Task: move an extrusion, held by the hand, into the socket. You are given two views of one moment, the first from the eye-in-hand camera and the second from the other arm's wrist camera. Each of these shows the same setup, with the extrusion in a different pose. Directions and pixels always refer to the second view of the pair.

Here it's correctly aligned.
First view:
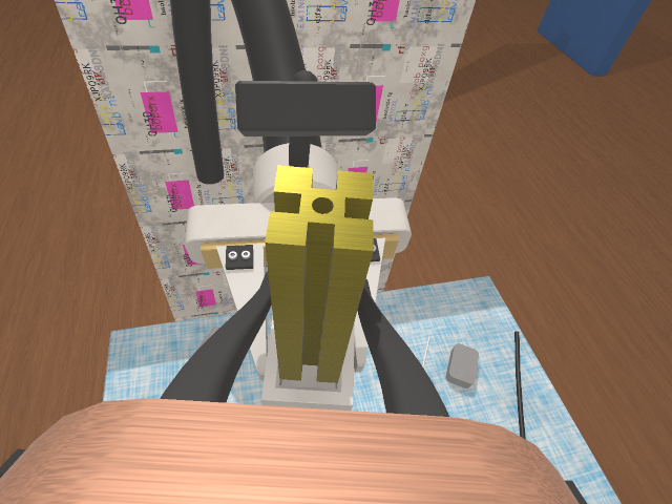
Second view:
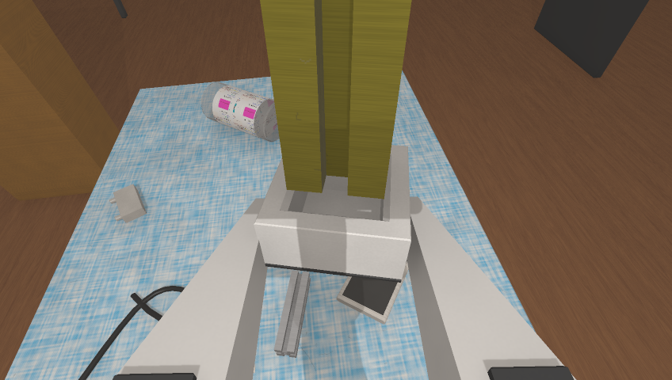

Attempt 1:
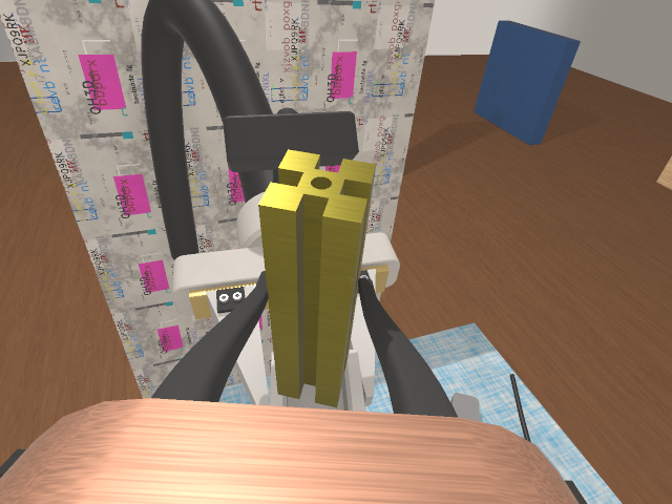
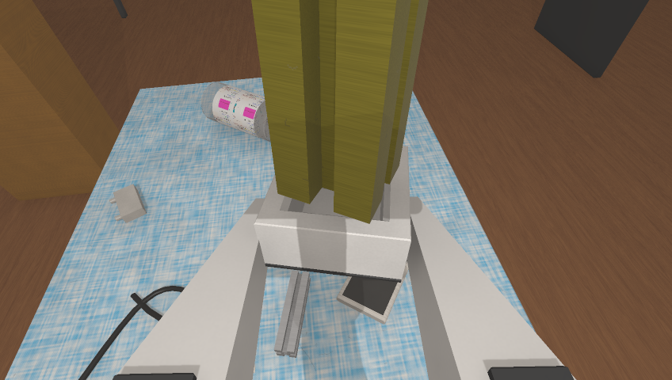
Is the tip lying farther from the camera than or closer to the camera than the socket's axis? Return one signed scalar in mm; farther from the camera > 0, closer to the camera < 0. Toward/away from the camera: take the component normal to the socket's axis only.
-6
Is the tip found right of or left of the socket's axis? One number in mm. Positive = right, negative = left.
0
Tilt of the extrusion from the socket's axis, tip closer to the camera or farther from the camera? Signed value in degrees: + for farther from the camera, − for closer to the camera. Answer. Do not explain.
-2
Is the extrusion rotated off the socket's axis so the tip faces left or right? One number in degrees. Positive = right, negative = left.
-1
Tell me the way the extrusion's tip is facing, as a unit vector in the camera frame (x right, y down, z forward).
[-0.02, 0.75, 0.66]
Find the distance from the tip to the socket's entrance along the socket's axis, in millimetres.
6 mm

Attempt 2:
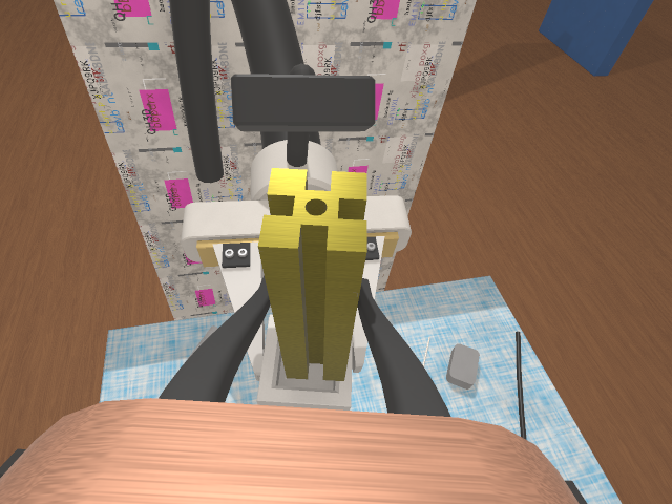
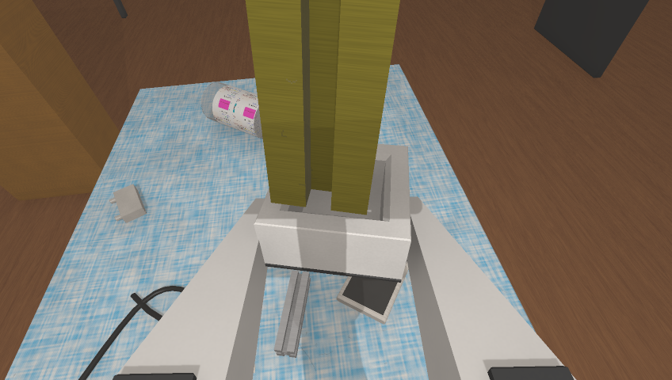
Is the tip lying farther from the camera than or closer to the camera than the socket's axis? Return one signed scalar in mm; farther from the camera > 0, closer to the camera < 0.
-2
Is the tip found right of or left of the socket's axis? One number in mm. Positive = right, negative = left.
-5
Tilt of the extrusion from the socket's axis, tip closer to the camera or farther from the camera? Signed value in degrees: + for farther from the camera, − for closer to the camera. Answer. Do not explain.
0
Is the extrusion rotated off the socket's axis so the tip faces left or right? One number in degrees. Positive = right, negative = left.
-3
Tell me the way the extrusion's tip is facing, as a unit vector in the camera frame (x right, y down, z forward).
[-0.04, 0.74, 0.68]
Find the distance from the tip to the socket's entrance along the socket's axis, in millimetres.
3 mm

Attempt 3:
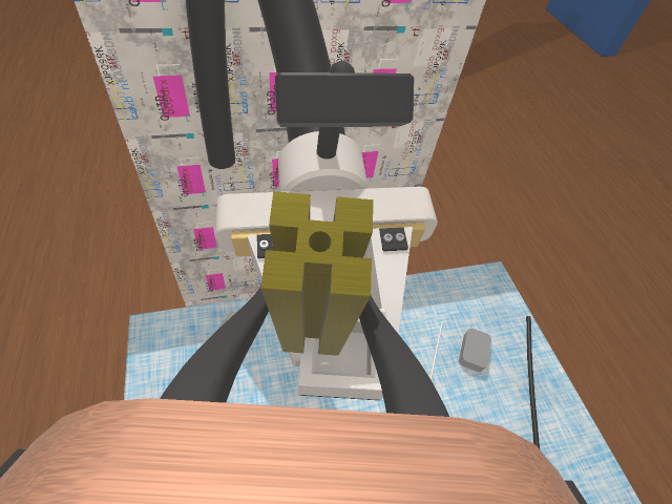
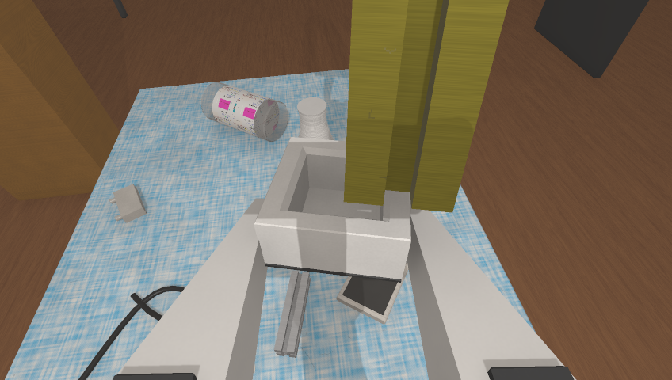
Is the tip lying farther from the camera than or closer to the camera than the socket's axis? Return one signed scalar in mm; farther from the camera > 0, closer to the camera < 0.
-7
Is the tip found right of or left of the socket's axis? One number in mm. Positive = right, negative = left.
18
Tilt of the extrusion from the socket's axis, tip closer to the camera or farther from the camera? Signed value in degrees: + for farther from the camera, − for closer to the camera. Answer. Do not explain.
-10
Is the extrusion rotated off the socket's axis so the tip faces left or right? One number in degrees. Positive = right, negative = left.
0
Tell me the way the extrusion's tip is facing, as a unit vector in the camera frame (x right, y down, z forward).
[-0.02, 0.84, 0.54]
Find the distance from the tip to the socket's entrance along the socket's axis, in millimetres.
8 mm
